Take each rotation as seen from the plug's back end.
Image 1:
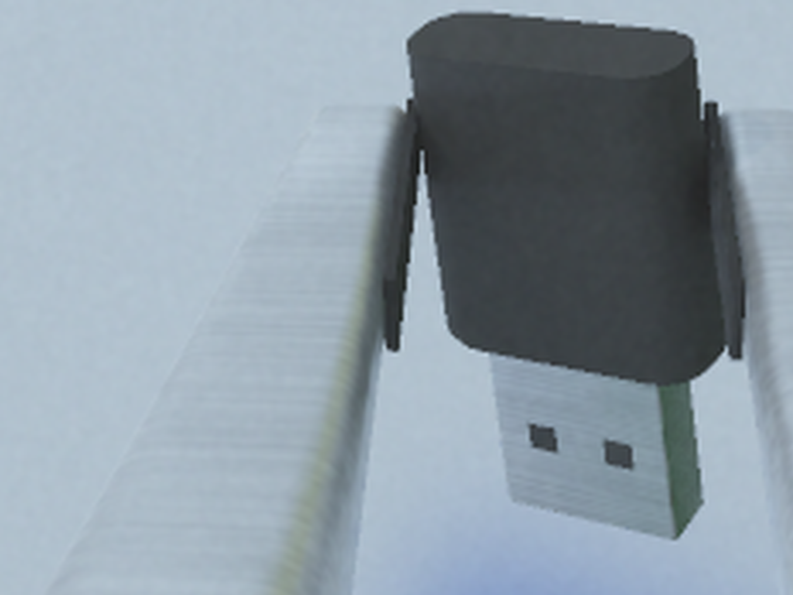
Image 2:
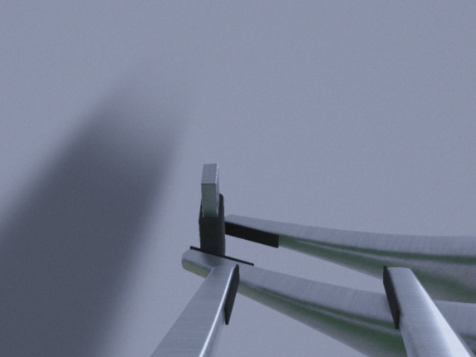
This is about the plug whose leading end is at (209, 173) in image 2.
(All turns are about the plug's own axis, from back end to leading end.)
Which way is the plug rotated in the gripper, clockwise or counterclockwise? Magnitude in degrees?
clockwise, 26.4°
